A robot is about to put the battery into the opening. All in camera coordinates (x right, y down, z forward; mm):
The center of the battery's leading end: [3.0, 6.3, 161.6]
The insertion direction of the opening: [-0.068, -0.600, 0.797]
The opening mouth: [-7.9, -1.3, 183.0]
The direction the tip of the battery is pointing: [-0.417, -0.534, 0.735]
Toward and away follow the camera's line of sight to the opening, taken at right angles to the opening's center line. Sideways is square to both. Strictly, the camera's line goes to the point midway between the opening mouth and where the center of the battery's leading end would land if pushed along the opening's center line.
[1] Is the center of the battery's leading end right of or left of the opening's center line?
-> right

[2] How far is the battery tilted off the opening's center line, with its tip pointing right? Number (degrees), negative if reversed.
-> -21

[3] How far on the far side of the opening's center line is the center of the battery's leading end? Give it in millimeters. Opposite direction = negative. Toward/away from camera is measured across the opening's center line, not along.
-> -6.2
